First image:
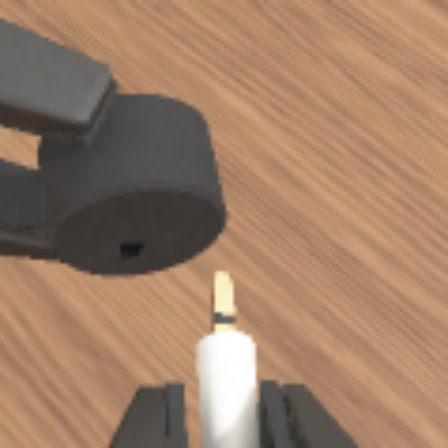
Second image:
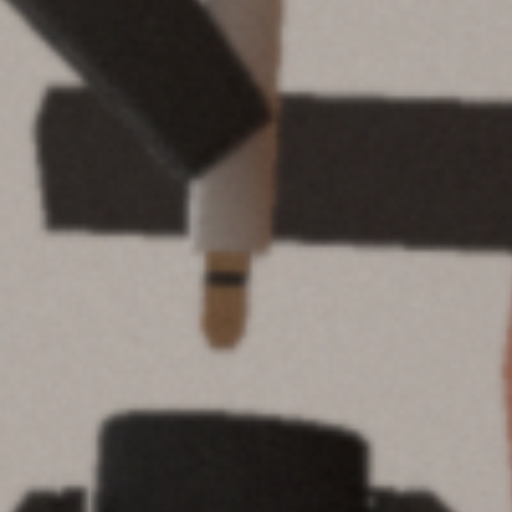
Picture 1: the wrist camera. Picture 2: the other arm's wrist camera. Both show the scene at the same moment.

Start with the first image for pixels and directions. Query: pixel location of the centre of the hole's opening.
(132,251)
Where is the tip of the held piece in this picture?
(221,275)
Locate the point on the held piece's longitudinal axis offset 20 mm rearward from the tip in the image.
(229,412)
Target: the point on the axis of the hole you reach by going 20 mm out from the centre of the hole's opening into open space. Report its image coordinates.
(152,375)
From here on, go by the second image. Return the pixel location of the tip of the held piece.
(222,351)
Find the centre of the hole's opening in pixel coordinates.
(281,430)
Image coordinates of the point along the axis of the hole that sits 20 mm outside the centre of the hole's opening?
(291,233)
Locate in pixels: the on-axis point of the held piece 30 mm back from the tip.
(239,80)
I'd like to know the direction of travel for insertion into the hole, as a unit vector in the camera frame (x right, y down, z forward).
[-0.08, 0.96, -0.28]
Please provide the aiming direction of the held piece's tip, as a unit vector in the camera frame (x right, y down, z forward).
[-0.07, 0.99, -0.15]
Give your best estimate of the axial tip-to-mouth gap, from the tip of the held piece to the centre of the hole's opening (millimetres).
9.4 mm
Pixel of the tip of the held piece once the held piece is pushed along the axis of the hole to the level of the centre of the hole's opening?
(216,438)
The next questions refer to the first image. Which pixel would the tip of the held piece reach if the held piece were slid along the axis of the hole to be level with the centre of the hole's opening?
(209,218)
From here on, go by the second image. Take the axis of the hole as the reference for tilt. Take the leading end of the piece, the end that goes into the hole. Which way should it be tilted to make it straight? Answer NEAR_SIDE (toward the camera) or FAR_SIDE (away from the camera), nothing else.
NEAR_SIDE
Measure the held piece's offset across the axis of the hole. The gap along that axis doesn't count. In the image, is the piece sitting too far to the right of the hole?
No
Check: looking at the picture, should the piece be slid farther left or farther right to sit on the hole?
Farther right
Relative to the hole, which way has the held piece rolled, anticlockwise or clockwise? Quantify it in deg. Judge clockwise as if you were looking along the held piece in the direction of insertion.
Anticlockwise, 3 degrees
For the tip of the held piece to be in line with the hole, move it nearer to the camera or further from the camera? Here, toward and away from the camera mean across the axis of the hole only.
Nearer
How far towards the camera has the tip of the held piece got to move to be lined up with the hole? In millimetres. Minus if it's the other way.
11.7
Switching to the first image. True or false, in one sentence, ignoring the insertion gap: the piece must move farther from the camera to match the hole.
True, it must move farther from the camera.
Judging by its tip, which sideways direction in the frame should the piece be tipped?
Left
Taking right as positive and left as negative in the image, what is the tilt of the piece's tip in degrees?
8°
